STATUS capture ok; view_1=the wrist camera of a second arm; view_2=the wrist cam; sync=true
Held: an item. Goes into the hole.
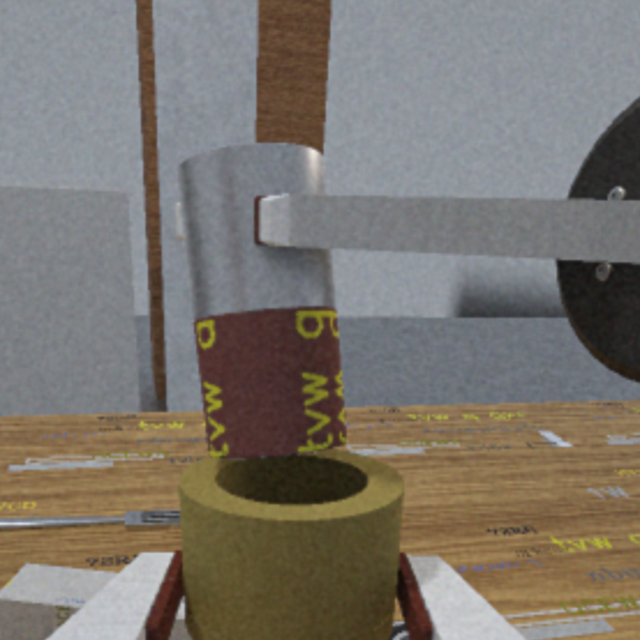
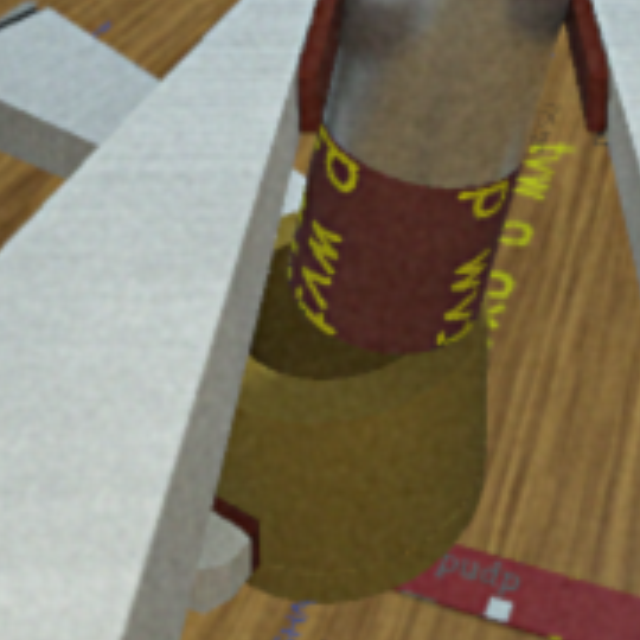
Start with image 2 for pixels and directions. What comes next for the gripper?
Swing the item's tail end 12.5 deg left, pivoting on its leading end. Shift the item 0.006 m left and 0.001 m away from the camera. Then guide it straight in.
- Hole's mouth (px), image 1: (292, 477)
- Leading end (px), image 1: (278, 449)
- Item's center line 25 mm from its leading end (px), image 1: (264, 312)
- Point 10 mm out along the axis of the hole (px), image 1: (293, 423)
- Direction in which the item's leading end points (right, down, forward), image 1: [0.09, 0.98, 0.18]
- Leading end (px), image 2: (385, 280)
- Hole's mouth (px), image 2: (336, 298)
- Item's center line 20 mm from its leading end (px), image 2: (418, 152)
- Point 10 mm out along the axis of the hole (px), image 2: (334, 235)
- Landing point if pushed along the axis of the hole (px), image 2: (386, 301)
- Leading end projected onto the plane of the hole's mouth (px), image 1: (278, 466)
